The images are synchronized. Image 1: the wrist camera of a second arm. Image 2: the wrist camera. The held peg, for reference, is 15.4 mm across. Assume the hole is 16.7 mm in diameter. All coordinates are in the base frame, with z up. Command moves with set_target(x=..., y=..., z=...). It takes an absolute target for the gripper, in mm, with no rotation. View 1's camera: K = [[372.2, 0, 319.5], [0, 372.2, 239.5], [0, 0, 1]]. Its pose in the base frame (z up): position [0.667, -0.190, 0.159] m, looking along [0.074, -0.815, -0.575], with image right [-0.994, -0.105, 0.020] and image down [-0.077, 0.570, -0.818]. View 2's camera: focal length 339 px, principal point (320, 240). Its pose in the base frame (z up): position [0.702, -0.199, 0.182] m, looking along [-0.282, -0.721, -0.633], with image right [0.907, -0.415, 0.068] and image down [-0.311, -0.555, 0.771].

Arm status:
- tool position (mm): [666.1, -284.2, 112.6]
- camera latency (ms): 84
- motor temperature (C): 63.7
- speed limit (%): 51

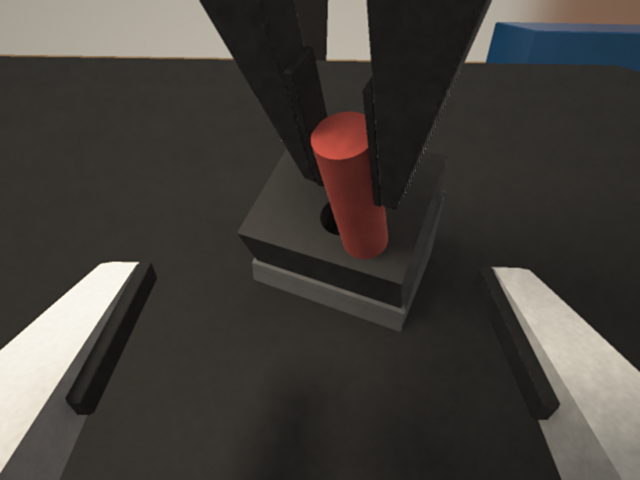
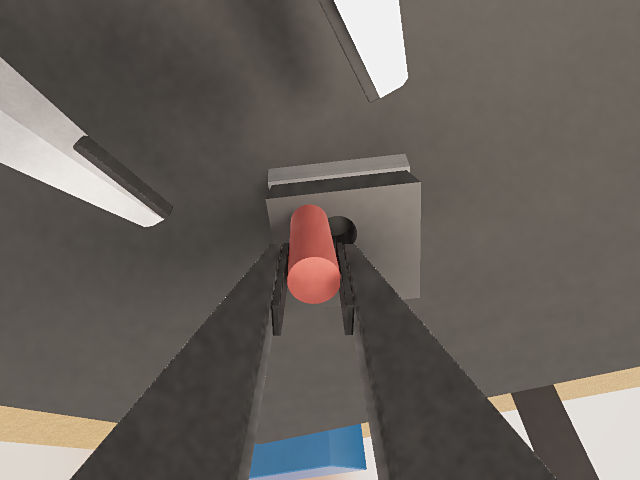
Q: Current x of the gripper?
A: 666.1

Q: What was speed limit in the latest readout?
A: 51%

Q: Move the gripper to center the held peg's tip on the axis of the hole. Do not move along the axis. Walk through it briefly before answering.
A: Now at [666.1, -284.2, 112.6]
Move by [8.4, -9.6, 3.2]
x: 666.1 + 8.4 = 674.5
y: -284.2 - 9.6 = -293.8
z: 112.6 + 3.2 = 115.8
=> set_target(x=674.5, y=-293.8, z=115.8)
